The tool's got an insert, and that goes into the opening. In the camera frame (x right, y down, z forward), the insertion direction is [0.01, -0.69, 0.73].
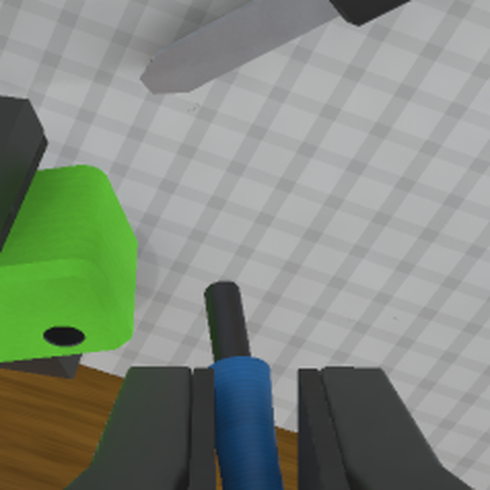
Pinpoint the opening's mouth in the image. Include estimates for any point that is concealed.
[64, 336]

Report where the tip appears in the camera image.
[221, 290]

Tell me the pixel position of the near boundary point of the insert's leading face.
[222, 280]

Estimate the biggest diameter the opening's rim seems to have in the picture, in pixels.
39 px

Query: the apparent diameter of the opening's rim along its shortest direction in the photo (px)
19 px

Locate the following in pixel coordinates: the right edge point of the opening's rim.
[83, 337]

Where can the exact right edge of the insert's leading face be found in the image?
[239, 289]

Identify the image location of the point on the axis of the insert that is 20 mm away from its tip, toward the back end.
[245, 441]

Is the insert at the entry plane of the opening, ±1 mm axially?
Yes

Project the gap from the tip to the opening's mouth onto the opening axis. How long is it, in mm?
0.5 mm

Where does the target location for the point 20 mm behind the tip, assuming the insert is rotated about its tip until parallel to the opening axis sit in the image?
[222, 445]

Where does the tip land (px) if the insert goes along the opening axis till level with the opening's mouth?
[221, 287]

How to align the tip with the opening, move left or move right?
Left

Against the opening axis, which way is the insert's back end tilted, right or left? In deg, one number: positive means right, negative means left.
7.4

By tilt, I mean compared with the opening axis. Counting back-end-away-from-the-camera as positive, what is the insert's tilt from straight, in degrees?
-2.6 degrees

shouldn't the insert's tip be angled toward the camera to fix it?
yes

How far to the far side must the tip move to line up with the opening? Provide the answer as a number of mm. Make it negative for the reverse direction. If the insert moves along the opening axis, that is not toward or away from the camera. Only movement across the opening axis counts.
14.0

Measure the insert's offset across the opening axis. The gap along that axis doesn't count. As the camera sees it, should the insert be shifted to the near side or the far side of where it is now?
the far side

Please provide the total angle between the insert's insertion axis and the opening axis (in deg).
7.8 degrees
